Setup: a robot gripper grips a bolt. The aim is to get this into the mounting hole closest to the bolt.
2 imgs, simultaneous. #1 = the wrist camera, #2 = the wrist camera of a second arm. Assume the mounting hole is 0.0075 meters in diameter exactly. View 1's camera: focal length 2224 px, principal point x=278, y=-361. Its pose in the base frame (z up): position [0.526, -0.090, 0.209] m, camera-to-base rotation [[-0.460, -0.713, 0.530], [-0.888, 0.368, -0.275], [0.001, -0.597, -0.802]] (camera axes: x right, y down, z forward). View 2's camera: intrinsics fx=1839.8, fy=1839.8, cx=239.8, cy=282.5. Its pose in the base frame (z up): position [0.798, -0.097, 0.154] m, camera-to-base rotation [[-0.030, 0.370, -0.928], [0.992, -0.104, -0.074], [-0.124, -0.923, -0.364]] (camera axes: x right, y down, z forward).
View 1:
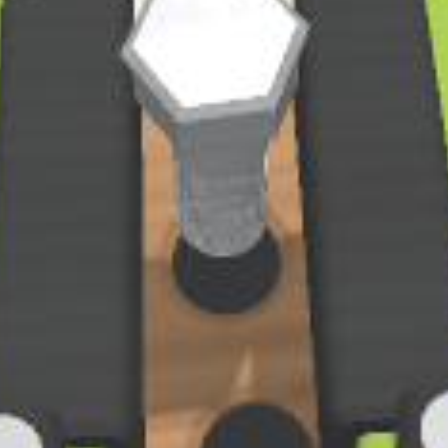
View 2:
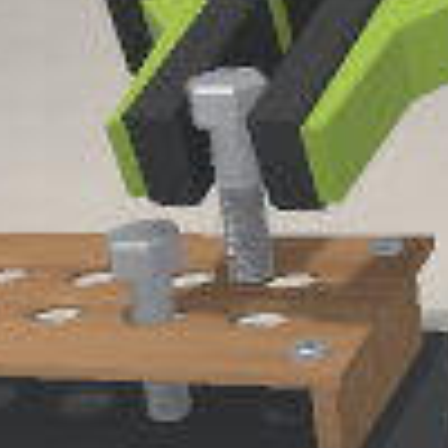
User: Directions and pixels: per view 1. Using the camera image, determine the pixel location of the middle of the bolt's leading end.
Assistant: x=222, y=215
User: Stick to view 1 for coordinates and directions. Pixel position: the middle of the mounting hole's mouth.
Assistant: x=226, y=256
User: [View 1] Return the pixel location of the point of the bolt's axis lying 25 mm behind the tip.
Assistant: x=215, y=44
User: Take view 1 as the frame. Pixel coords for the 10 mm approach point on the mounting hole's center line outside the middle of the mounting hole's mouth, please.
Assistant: x=223, y=198
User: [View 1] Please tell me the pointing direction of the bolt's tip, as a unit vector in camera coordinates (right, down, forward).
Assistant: [0.00, 0.60, 0.80]
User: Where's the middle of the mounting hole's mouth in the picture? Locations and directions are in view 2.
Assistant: x=258, y=313
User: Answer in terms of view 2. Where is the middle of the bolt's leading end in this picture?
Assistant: x=251, y=274
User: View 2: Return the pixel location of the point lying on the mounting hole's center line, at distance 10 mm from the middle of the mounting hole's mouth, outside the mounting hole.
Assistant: x=249, y=241
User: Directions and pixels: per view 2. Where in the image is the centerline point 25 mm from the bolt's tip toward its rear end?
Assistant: x=226, y=86
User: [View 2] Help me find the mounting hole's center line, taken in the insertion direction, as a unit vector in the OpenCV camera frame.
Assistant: [0.12, 0.92, 0.36]
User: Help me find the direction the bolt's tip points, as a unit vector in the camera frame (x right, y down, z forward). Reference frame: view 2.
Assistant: [0.13, 0.92, 0.36]
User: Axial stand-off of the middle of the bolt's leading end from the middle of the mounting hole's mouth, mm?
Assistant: 5.7 mm
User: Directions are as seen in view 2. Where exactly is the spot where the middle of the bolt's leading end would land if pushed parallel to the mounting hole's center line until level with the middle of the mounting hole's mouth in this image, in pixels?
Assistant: x=257, y=315
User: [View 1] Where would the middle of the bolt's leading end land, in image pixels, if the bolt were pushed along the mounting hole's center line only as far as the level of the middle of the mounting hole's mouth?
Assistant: x=224, y=247
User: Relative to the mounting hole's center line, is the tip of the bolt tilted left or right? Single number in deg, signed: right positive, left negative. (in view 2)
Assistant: 0
